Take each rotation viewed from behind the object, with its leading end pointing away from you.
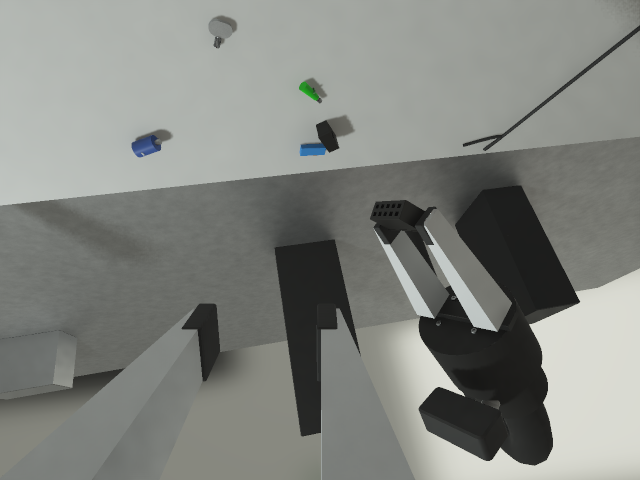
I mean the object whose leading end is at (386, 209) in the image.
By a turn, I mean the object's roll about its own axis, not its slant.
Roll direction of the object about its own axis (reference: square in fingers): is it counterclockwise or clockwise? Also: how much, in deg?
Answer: 5° counterclockwise

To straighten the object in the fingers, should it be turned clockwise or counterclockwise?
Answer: clockwise
